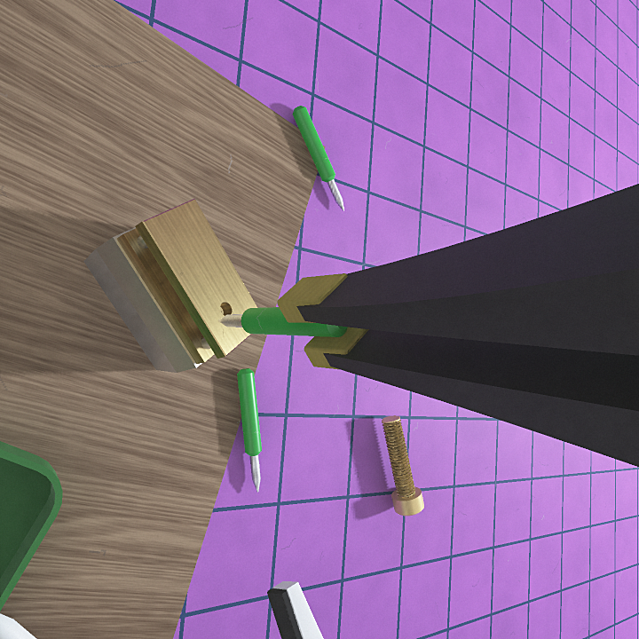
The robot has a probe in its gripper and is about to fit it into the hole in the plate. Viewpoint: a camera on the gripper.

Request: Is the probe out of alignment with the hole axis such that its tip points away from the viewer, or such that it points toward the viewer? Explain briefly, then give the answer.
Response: Tip at (218, 320)
30 mm back along its center line: (268, 320)
If it were straight, that would be at (276, 300)
The difference has a component of 12.0 px toward the viewer
At about 2.18 px/mm, that's 12.0 / 2.18 = 5.5 mm
Its back end leans asin(5.5 / 30) = 11° that way, so its tip points away from the viewer
Answer: Away

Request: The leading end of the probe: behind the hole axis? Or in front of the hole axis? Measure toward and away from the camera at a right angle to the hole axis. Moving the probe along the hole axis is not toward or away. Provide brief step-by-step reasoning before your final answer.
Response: Tip at (218, 320), hole at (226, 309)
Gap along the axis ≈ 4.1 mm
Pushed straight in, it lands at (211, 323)
Its miss has a component of 18.1 px toward the viewer
Scale that way ≈ 2.09 px/mm
Offset = 18.1 / 2.09 = 8.7 mm
Answer: In front

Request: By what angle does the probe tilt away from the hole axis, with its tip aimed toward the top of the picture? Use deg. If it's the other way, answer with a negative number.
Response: 10

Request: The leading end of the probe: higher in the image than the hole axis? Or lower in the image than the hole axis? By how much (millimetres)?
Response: 3.1 mm lower

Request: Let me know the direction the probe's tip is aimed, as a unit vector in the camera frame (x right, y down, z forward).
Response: [-0.68, 0.00, 0.74]

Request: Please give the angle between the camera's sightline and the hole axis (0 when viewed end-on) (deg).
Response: 41

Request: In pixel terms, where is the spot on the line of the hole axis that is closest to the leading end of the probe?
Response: (232, 306)
